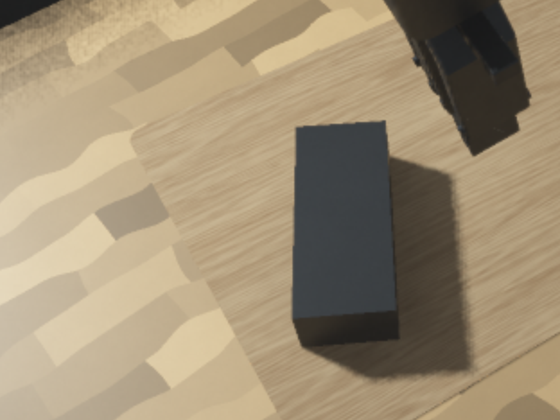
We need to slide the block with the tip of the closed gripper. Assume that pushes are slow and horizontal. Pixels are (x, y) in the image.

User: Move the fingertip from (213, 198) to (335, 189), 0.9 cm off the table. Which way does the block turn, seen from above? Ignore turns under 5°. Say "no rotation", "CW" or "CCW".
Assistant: CW
